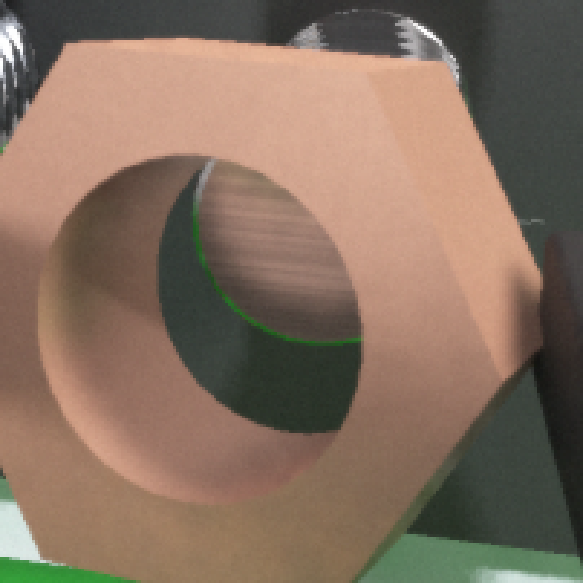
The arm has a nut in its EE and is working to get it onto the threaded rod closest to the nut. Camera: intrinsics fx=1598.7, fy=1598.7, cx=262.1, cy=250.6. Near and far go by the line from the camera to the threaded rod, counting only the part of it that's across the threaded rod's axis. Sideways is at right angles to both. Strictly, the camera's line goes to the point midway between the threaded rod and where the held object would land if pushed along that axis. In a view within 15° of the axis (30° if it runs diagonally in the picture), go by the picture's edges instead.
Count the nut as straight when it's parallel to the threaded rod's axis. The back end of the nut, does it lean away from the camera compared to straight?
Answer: No
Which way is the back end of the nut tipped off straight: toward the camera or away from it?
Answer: The back end is tipped toward the camera.
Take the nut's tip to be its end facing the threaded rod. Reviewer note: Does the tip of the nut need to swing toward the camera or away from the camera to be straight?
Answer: The tip needs to swing 6° toward the camera.
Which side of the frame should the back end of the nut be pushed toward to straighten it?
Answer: Right
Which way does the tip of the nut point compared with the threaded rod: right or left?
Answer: Right
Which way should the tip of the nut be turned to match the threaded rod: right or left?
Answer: Left
